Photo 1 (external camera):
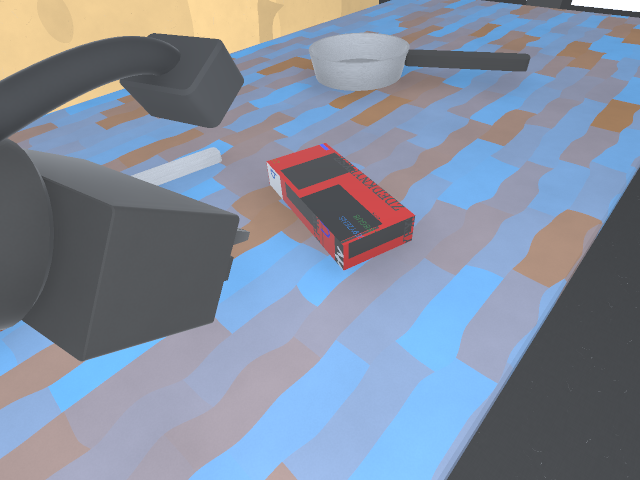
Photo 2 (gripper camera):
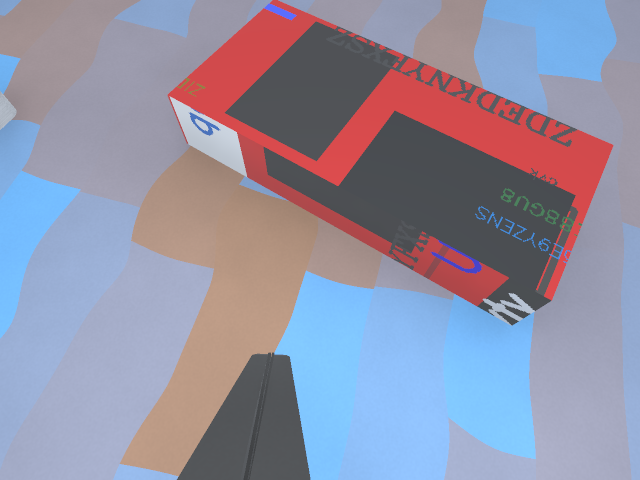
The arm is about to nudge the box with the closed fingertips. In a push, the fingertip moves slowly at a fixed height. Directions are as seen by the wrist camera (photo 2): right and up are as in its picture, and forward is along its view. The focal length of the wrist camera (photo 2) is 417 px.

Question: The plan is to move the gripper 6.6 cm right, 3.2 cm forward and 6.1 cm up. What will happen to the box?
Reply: It slides, and turns counterclockwise by about 35° (seen from above).

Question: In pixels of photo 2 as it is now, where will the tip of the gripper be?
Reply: (495, 138)

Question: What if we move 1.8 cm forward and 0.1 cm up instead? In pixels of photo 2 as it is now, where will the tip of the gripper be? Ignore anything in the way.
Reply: (279, 340)
